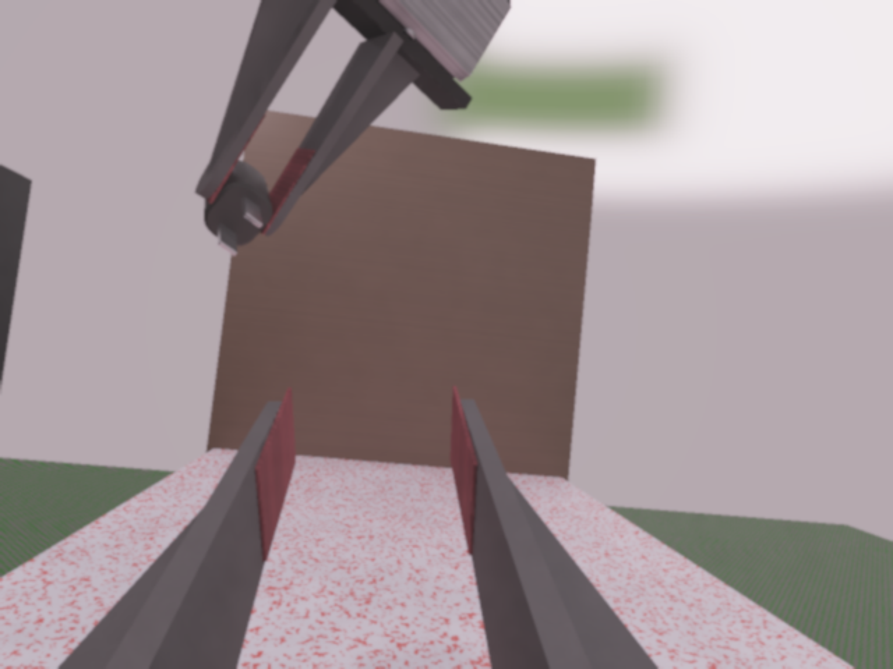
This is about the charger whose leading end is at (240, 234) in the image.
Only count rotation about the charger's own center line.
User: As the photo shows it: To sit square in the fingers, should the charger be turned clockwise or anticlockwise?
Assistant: Anticlockwise

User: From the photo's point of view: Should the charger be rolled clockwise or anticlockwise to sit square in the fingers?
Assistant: Anticlockwise

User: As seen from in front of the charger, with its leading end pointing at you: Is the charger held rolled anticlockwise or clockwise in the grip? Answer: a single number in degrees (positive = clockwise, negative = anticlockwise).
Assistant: 5
